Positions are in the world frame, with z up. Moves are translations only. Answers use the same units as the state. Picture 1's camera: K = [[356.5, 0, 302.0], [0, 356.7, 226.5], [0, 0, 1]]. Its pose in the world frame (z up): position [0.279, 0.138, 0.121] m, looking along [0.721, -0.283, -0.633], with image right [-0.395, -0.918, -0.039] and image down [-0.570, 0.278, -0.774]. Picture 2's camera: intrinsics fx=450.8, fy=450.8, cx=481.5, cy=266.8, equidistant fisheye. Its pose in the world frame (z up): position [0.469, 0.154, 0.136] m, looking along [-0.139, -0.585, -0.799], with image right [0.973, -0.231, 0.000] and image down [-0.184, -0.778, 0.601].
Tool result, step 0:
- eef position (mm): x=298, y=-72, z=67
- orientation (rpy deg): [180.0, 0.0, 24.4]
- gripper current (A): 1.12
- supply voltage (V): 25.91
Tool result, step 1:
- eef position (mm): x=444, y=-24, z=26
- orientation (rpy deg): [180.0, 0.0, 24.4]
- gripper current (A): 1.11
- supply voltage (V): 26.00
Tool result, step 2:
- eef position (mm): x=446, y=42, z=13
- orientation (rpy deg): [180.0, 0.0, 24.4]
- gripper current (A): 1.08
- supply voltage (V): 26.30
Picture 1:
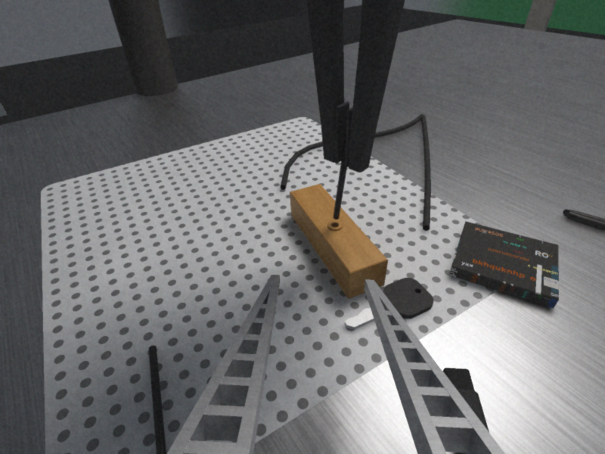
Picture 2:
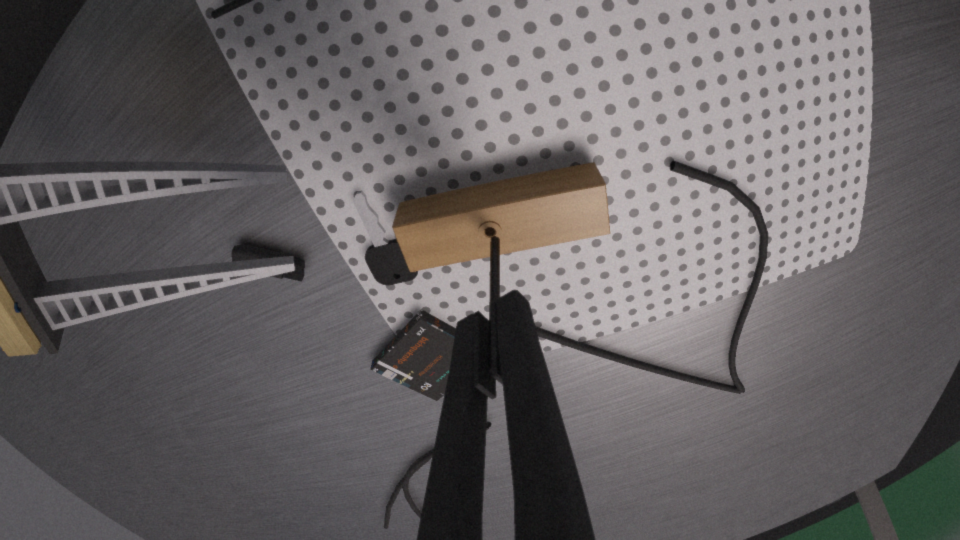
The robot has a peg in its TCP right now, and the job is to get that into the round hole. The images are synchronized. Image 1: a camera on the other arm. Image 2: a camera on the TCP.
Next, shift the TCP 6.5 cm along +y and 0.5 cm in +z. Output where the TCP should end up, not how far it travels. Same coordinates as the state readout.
x=446, y=107, z=18
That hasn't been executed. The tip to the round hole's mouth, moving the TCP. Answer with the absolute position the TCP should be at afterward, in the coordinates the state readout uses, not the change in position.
x=444, y=44, z=9
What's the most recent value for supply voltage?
26.30 V
